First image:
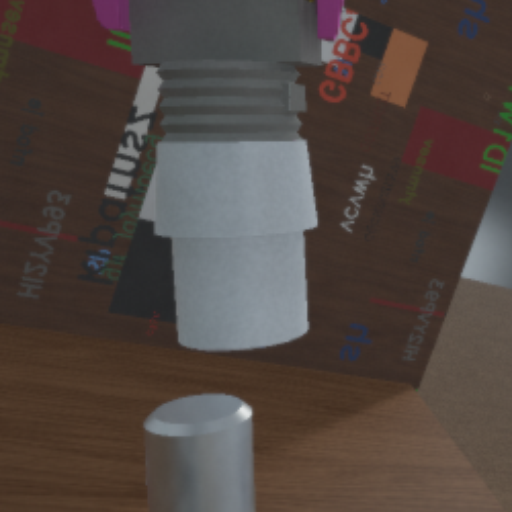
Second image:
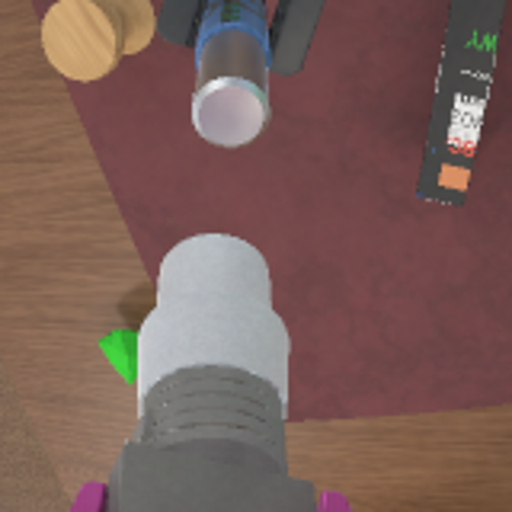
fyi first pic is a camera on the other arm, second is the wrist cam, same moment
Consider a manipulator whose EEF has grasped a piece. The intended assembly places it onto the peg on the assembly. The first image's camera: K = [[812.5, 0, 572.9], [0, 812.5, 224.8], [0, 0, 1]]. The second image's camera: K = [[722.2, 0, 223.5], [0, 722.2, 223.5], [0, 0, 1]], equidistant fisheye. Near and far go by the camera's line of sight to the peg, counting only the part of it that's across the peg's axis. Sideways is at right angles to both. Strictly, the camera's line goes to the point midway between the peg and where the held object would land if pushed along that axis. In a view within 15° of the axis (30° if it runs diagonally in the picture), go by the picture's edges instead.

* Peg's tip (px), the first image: x=198, y=408
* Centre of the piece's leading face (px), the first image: x=245, y=335
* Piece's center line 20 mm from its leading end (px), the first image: x=237, y=207
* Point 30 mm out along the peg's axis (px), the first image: x=188, y=157
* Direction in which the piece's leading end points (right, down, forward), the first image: [0.01, 0.99, 0.12]
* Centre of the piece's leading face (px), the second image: x=214, y=277
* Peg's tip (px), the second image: x=230, y=116
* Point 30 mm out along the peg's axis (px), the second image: x=227, y=227
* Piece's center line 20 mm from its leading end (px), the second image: x=213, y=362
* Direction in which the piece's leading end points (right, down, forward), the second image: [0.00, -0.58, 0.82]
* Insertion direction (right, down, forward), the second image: [0.02, -0.55, 0.84]
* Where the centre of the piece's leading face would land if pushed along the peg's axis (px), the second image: x=214, y=275
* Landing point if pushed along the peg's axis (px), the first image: x=245, y=338
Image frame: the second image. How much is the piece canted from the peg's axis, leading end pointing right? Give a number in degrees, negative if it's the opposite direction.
-1
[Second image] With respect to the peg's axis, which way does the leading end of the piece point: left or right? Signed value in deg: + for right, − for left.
-1
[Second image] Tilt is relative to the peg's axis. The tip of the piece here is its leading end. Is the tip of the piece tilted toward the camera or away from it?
toward
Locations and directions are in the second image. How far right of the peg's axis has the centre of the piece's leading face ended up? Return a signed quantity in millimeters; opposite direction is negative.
-1
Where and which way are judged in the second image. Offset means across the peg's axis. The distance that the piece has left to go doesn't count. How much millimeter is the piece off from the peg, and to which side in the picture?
1 mm to the left
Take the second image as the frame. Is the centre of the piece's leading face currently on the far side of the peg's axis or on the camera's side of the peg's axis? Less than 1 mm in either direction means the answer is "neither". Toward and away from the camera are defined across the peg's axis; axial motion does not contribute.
Far side
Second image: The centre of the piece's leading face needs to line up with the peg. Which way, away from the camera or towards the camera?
Towards
